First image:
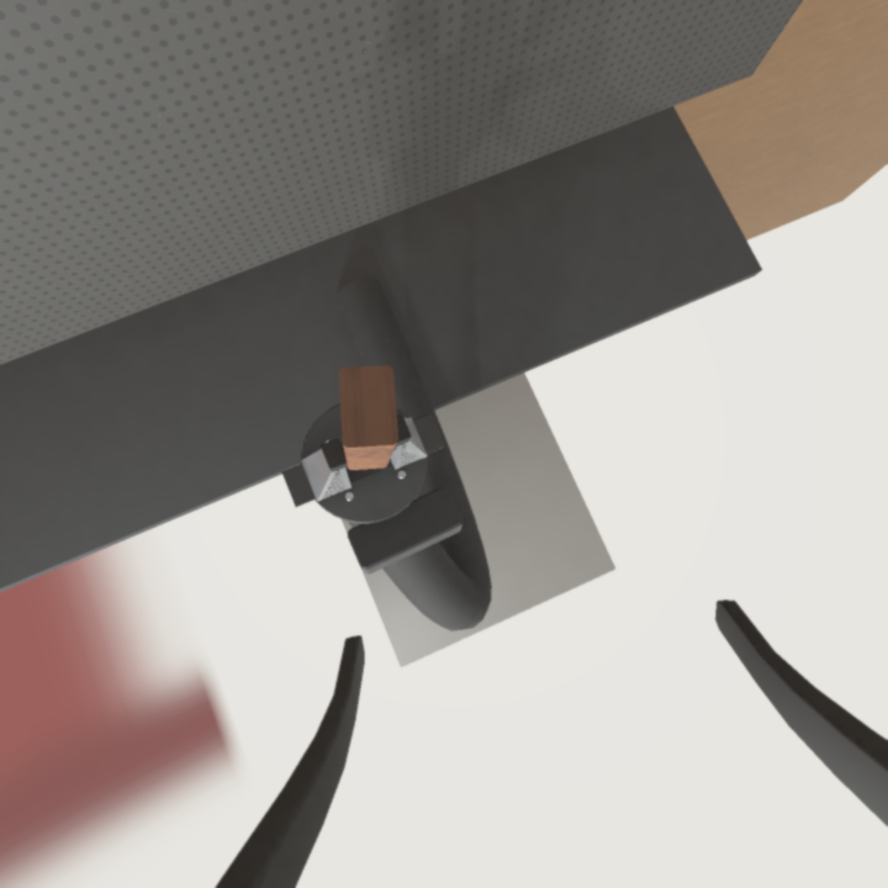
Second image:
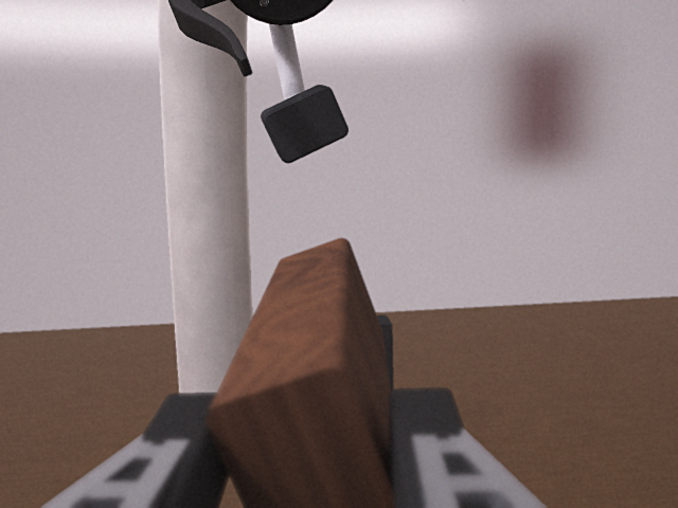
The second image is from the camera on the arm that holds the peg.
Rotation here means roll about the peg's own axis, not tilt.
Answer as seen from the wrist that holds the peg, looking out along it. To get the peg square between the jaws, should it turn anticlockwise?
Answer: No
